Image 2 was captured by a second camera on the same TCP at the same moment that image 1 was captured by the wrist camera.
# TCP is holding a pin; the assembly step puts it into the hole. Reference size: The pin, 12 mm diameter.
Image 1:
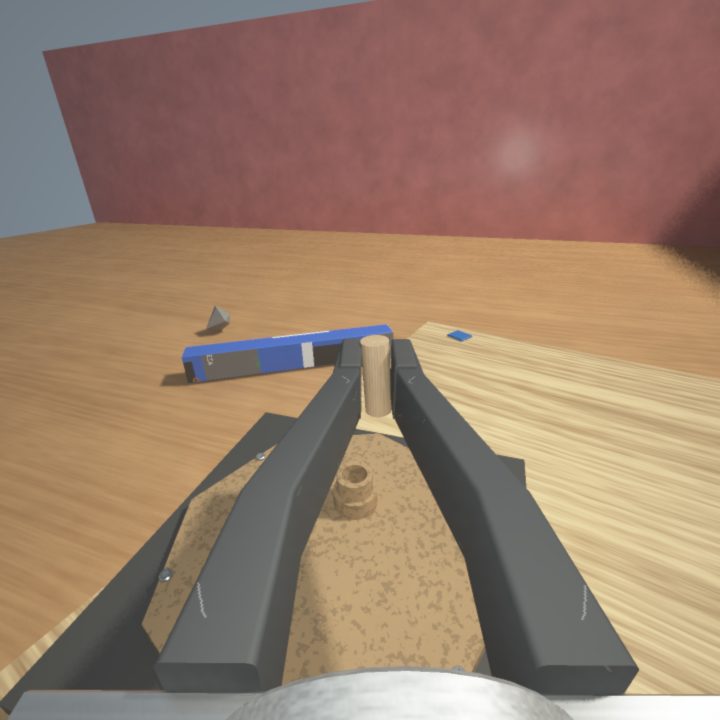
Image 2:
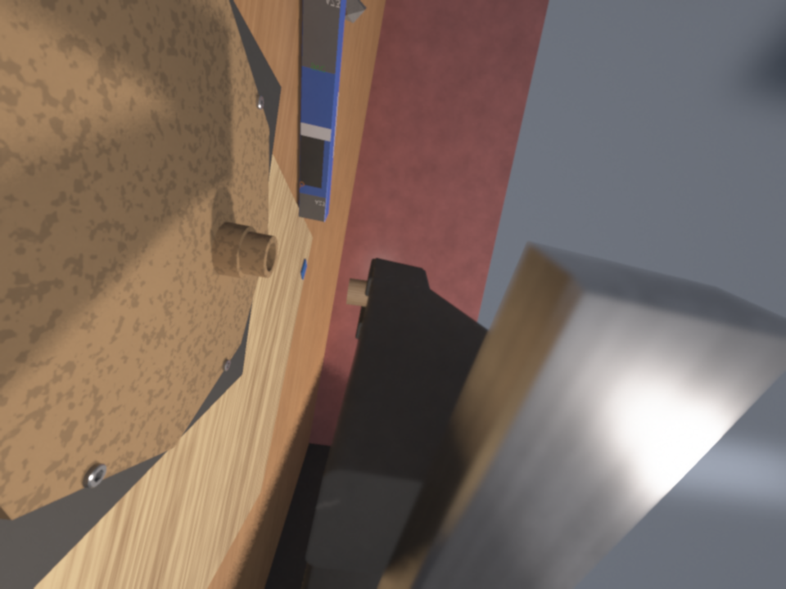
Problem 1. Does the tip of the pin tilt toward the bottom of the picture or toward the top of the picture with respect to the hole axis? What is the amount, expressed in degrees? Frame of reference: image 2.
Down, 3 degrees
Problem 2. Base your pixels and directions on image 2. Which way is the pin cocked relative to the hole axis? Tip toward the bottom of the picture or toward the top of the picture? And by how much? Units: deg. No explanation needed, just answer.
Down, 3 degrees
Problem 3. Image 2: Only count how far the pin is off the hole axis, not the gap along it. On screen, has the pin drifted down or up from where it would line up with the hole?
Down
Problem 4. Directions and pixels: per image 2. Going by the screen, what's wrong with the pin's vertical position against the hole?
It's low
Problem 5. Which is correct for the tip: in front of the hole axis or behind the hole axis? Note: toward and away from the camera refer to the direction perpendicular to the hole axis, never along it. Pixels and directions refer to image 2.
Behind
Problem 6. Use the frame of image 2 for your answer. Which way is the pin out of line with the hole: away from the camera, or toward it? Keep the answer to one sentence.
It is out of line away from the camera.
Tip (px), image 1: [378, 409]
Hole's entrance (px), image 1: [354, 473]
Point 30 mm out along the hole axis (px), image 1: [352, 423]
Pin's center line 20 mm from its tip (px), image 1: [376, 370]
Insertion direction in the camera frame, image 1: [0.02, 0.90, 0.44]
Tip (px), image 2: [348, 291]
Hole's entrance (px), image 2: [271, 257]
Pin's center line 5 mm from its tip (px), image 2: [359, 292]
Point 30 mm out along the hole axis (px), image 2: [343, 270]
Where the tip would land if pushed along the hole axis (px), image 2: [274, 277]
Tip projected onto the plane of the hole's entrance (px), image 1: [378, 465]
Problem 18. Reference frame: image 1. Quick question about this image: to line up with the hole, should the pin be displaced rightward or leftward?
It should be displaced leftward.
